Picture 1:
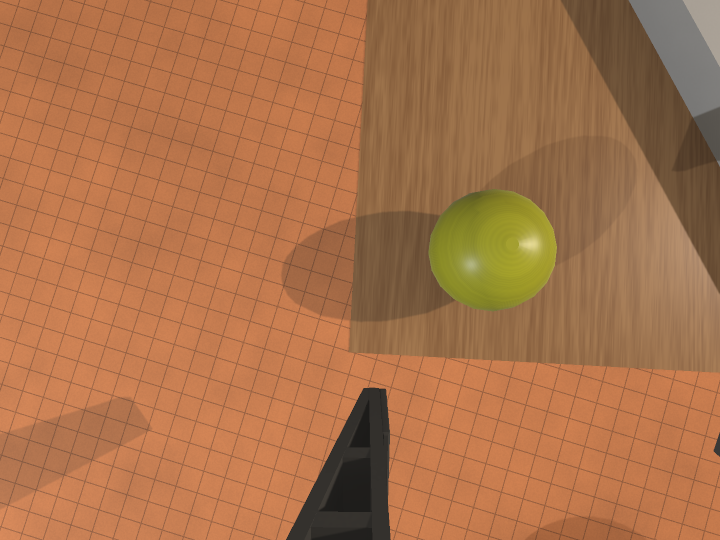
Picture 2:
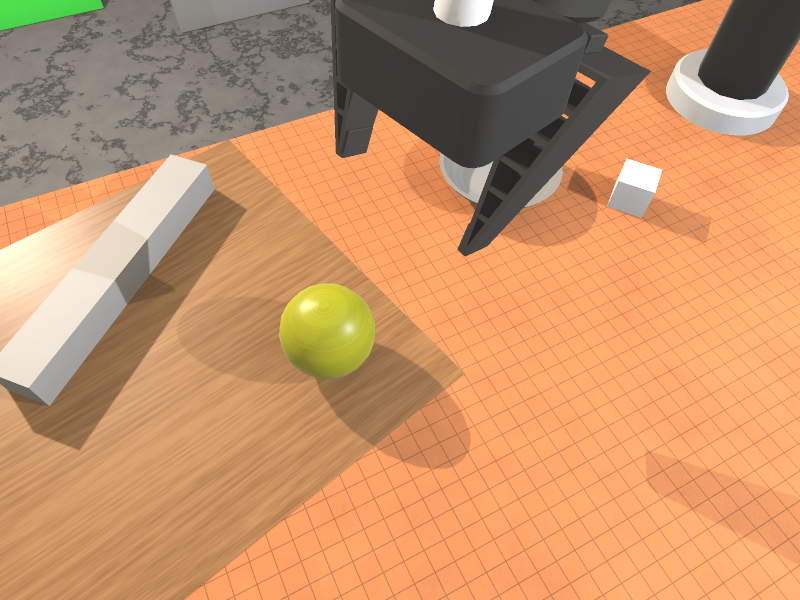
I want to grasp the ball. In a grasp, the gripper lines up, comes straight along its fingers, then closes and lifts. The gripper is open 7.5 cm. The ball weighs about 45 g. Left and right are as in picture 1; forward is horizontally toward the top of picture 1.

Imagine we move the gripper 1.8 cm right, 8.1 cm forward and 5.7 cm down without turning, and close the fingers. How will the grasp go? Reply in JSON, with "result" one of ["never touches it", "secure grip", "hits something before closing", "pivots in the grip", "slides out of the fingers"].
{"result": "never touches it"}

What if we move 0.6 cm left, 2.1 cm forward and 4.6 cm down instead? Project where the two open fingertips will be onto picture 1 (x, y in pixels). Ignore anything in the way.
[361, 310] and [580, 312]
